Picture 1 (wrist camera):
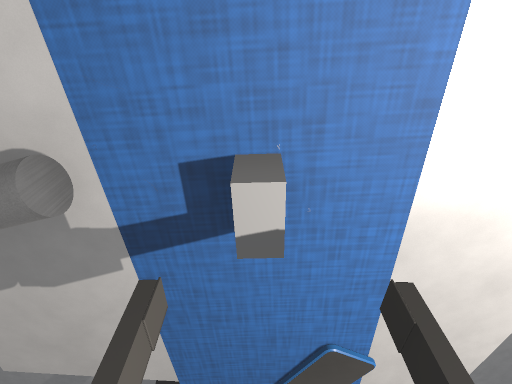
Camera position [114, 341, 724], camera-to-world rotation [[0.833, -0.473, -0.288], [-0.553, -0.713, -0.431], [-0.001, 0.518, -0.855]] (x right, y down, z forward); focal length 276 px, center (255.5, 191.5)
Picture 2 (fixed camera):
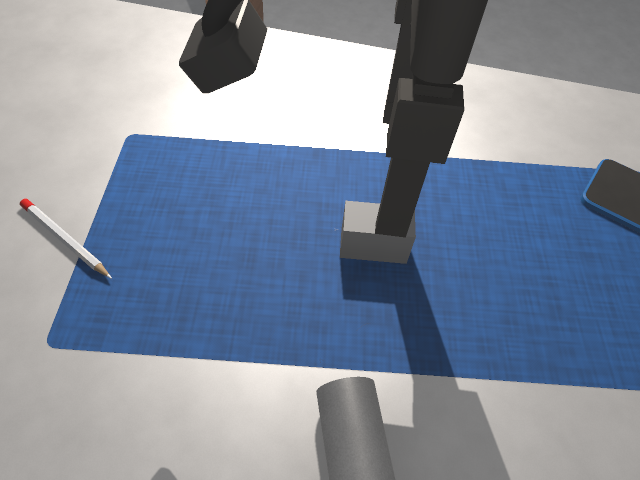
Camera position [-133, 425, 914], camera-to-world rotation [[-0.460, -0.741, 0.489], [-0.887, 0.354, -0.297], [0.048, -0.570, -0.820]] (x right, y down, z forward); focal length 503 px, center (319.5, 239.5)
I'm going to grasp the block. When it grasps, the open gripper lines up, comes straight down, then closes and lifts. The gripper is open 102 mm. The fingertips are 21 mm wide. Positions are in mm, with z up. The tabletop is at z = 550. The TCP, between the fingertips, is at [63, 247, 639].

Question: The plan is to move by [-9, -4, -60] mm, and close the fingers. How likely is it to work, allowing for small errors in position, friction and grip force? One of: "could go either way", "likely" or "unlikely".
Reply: likely

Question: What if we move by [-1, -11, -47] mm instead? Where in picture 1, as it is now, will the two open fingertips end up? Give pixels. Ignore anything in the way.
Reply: [197, 241] and [359, 243]

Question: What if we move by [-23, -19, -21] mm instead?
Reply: [168, 294] and [343, 296]

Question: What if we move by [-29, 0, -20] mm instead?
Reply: [136, 282] and [319, 283]
